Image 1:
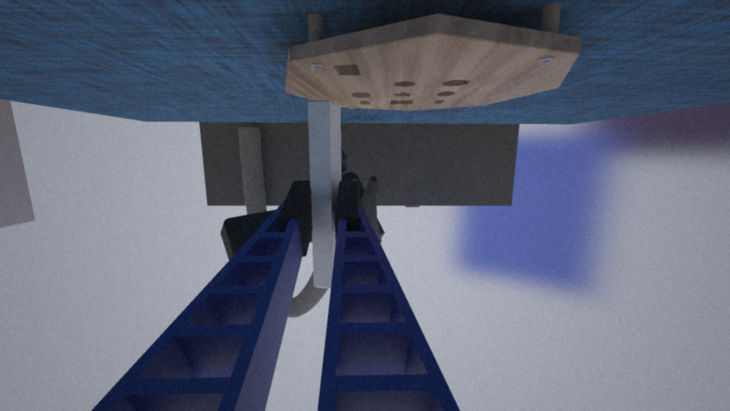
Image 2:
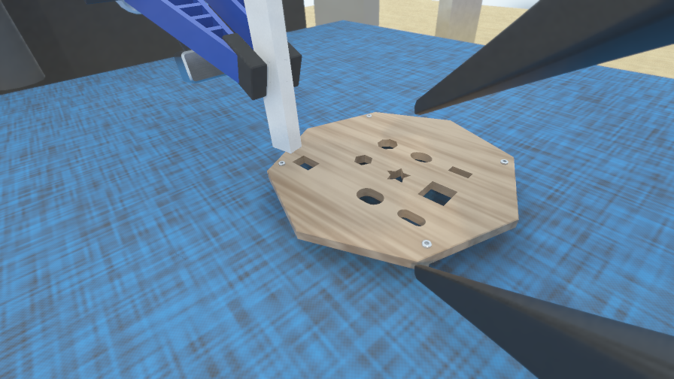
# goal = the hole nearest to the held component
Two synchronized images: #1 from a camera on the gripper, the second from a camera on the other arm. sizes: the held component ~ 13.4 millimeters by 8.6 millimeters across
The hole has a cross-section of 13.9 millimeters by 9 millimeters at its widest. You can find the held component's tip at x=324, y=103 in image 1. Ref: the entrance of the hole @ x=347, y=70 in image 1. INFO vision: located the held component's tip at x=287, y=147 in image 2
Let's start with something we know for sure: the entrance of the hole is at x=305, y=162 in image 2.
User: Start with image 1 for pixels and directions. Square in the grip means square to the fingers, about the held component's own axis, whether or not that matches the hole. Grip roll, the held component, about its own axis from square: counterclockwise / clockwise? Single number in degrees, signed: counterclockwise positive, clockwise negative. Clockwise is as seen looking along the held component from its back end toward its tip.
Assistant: 14
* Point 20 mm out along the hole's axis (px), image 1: x=348, y=123
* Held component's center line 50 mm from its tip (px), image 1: x=327, y=226
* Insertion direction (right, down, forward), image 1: [0.00, -0.98, -0.18]
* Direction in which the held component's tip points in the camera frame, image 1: [0.00, -0.99, -0.17]
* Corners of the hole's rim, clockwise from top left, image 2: x=292, y=161, x=303, y=155, x=319, y=163, x=308, y=170
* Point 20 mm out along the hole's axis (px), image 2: x=301, y=131
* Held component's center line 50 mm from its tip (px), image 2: x=271, y=51
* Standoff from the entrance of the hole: 12.7 mm
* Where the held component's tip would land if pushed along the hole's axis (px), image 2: x=290, y=167
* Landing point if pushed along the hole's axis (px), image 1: x=324, y=68
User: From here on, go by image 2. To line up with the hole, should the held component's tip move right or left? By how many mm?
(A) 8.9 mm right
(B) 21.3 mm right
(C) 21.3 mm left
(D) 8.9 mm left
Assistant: A
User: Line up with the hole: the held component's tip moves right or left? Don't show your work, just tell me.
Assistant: Right
